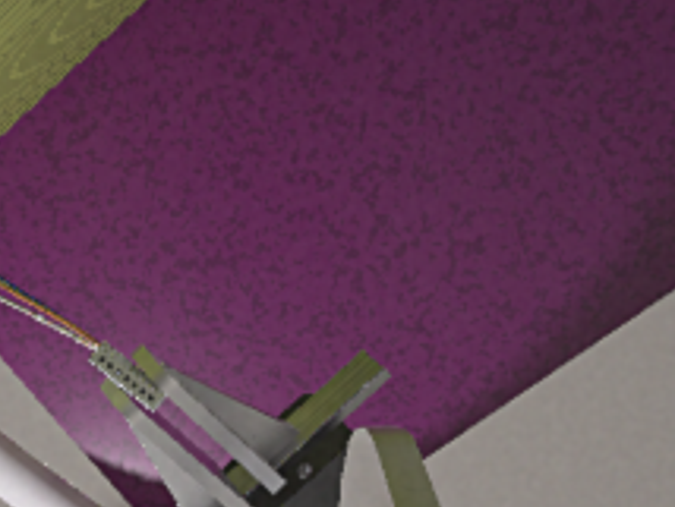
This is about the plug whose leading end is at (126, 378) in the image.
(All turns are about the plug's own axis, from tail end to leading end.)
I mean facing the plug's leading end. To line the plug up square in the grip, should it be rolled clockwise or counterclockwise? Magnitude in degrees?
clockwise, 8 degrees

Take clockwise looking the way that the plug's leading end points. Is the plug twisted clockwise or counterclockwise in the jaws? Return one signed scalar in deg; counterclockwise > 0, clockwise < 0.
-8
